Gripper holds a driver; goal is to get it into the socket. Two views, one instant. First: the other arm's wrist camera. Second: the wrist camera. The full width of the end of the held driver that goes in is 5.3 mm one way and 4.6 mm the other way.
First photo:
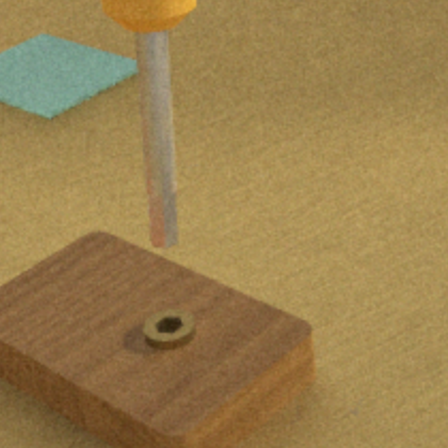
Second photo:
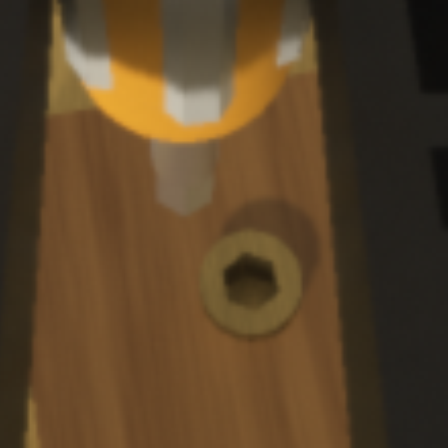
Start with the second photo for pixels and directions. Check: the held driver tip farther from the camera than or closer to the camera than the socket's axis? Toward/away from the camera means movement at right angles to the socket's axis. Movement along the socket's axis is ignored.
farther
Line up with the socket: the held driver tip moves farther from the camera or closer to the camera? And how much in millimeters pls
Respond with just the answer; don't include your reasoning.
1.6 mm closer
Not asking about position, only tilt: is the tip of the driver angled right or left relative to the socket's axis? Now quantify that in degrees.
0.8° left
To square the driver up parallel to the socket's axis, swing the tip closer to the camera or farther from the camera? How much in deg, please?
5.9° closer
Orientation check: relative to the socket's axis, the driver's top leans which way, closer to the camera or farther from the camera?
closer
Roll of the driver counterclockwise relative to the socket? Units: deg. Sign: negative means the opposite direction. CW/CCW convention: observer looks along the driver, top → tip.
-9.0
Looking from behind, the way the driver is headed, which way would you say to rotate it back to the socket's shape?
Counterclockwise.
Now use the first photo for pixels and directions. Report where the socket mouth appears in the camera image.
(169, 324)
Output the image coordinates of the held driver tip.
(164, 242)
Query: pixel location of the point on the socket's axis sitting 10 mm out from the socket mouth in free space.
(161, 278)
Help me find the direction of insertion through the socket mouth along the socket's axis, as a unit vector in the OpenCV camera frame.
[0.12, 0.91, 0.40]
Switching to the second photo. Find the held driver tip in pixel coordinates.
(184, 185)
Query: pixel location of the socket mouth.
(250, 281)
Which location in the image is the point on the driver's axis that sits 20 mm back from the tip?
(184, 120)
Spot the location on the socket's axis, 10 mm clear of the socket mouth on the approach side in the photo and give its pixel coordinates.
(251, 245)
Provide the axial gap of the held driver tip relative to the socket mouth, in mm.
20.7
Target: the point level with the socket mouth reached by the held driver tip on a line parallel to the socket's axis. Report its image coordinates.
(188, 264)
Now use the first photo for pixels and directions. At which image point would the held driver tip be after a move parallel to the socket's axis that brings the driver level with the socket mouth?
(180, 342)
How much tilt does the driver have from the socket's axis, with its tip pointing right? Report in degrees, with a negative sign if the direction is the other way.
-4.7
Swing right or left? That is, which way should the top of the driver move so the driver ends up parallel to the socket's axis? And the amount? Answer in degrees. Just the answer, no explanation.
4.7° left
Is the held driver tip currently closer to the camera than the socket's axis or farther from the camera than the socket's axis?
closer
